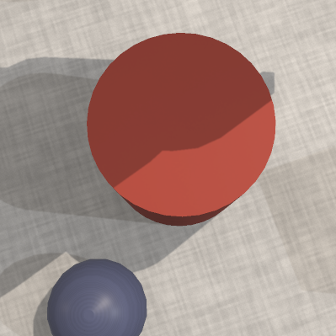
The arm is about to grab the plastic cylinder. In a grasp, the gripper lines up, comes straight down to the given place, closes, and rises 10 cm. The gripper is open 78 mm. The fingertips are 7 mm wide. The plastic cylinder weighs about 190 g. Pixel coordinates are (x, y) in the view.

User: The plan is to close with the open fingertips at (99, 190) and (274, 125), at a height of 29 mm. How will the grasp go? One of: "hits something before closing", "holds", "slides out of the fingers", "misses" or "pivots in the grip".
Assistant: holds
